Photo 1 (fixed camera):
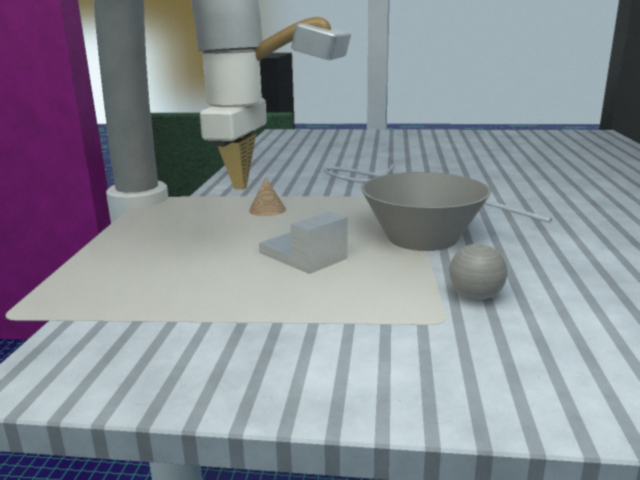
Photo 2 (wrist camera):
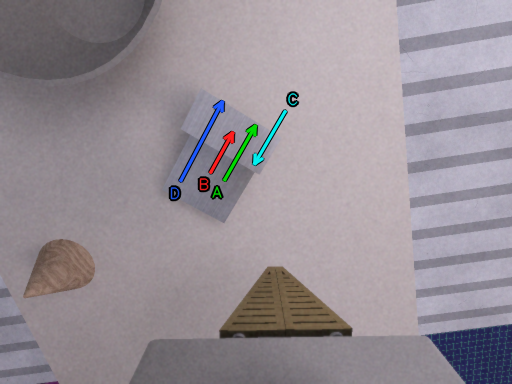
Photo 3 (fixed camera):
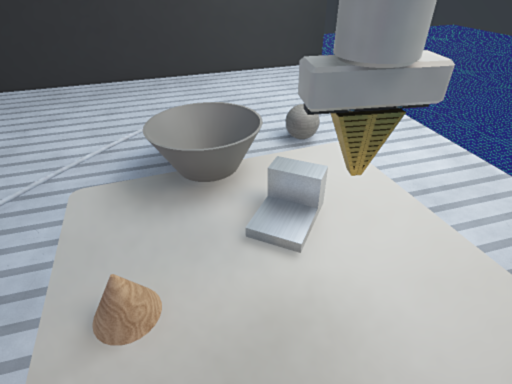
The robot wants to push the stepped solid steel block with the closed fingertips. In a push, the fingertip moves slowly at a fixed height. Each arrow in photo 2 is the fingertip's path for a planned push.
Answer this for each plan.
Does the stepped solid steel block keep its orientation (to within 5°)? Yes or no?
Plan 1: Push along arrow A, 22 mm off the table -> No
